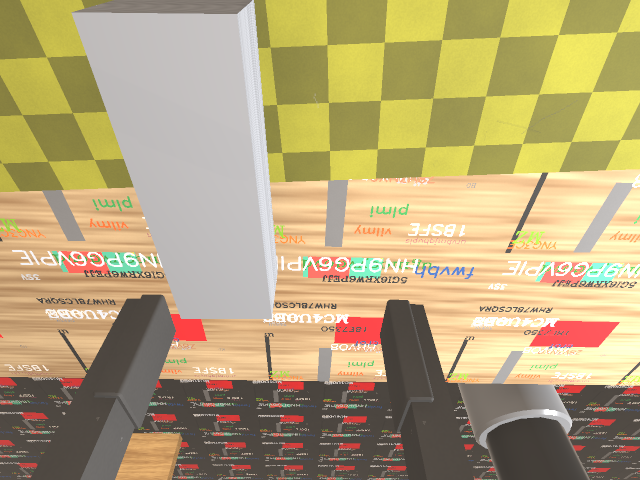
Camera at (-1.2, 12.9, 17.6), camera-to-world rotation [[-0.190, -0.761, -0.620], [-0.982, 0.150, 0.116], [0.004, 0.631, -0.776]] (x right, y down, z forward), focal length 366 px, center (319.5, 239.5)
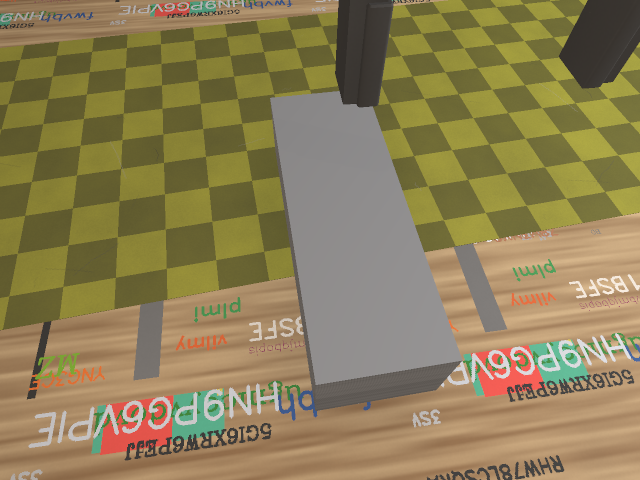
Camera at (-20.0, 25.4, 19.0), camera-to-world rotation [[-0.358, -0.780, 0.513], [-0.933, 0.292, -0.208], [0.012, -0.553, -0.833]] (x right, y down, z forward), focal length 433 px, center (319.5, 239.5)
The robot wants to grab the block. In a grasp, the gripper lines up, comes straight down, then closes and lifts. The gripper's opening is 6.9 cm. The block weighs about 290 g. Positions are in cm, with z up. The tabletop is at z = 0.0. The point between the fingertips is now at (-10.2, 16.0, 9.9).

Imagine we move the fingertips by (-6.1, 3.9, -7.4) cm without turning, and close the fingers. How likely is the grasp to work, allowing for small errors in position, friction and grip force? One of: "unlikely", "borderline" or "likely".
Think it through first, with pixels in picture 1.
Open fingertips: (194, 288) and (310, 291)
Their height above the table: 2.5 cm
Way in: a finger hits the block at (183, 296).
Answer: unlikely
